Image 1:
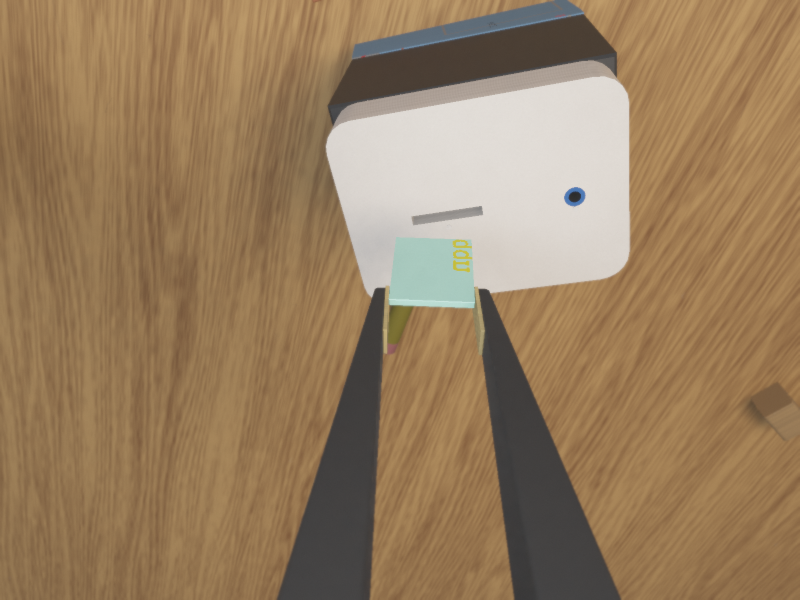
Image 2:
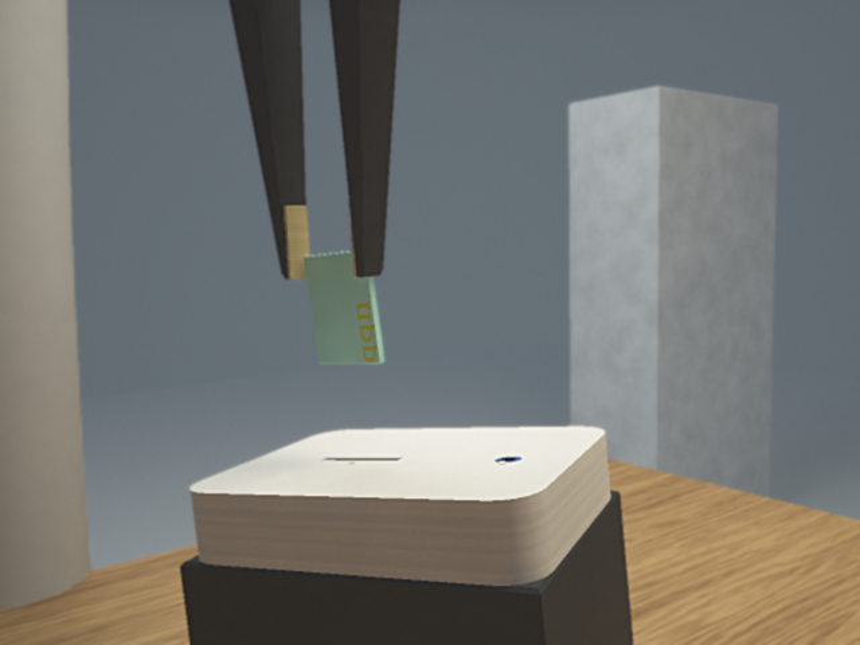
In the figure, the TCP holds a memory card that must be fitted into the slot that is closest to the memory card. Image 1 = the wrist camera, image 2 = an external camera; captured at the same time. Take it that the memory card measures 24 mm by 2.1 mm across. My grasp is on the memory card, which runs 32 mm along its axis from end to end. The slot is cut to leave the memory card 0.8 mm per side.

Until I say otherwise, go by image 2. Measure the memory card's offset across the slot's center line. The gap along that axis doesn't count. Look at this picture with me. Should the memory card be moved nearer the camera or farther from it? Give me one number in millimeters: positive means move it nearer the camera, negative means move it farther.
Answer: +6.5 mm
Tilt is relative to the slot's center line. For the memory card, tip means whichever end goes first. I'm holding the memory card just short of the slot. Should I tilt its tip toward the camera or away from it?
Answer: Toward the camera.
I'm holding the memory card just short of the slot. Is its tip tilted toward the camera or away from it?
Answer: Away from the camera.
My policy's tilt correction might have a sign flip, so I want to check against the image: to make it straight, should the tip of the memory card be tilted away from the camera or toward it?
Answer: The tip should be tilted toward the camera.
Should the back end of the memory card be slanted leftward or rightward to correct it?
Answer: It should be slanted rightward.
